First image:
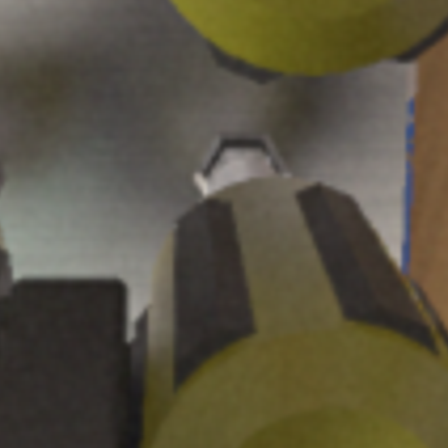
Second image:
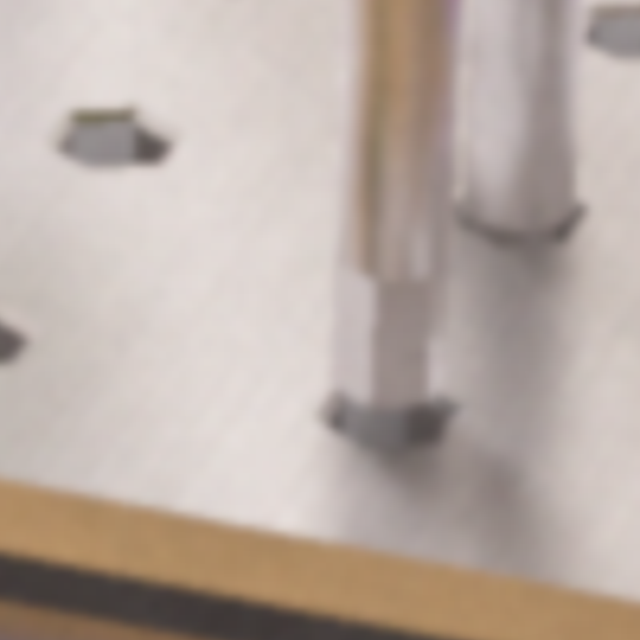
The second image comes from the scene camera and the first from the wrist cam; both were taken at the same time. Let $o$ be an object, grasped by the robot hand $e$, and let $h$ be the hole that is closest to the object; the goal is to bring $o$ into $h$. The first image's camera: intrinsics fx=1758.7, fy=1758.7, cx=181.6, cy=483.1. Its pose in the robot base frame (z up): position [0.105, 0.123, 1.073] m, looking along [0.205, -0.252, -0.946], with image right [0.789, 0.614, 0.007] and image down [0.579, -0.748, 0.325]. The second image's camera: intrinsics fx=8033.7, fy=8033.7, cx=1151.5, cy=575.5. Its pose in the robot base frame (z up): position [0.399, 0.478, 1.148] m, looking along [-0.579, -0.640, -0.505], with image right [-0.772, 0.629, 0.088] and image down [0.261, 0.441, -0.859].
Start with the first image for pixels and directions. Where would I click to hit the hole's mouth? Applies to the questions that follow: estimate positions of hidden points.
[242, 176]

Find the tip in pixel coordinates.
[243, 181]

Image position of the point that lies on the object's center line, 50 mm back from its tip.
[269, 285]

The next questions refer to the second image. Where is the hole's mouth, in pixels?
[388, 413]

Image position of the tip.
[386, 386]

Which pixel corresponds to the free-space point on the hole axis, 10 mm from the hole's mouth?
[394, 279]

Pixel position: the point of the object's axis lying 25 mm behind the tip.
[402, 46]

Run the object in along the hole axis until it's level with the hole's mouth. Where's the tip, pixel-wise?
[385, 412]

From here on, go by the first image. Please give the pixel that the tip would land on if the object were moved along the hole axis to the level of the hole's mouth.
[242, 178]

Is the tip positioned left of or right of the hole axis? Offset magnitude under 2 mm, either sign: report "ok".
ok
